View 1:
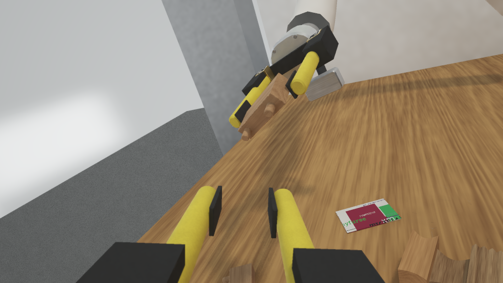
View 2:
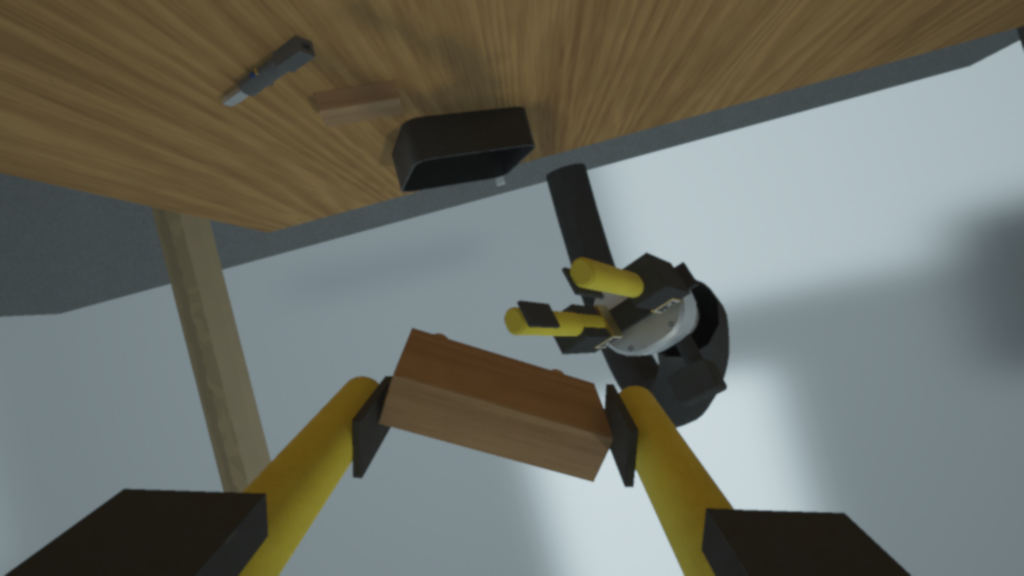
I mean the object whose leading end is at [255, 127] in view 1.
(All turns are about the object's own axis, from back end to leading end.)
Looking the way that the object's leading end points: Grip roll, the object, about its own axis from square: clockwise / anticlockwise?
Clockwise
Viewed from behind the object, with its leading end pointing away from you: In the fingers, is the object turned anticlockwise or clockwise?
Clockwise
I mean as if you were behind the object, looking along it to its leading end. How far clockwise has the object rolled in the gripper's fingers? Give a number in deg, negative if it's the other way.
17
